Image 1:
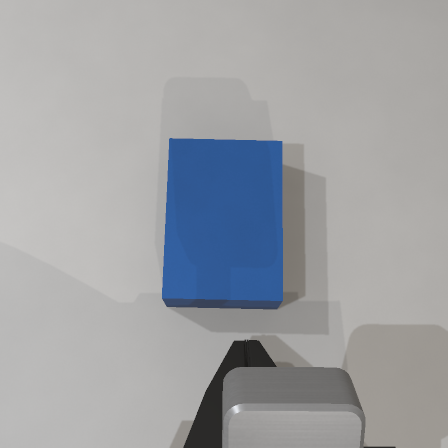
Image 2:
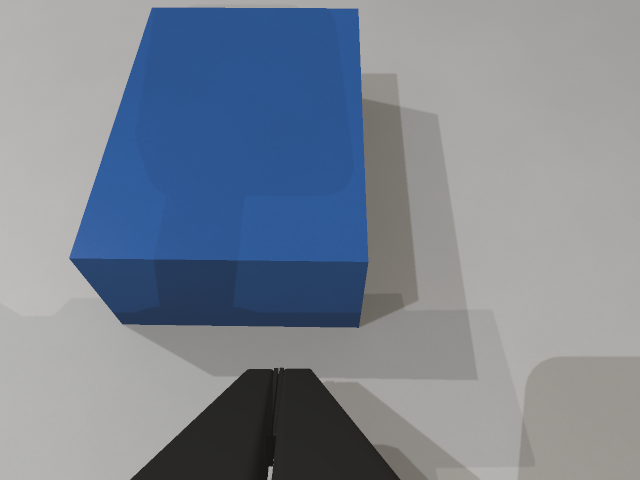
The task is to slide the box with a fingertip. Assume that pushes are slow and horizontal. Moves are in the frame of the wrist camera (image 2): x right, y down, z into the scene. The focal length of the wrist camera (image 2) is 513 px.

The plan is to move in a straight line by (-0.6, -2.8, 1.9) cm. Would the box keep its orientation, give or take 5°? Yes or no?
Yes
